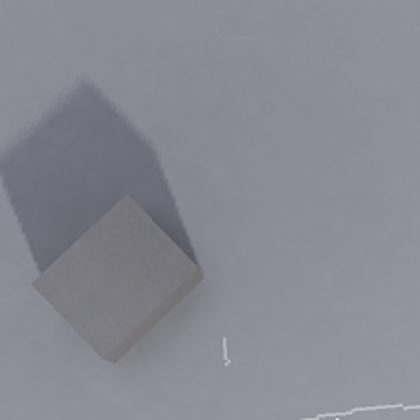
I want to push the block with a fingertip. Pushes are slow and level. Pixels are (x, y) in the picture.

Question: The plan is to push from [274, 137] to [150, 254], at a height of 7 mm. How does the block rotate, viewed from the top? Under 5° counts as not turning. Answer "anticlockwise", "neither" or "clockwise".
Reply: neither
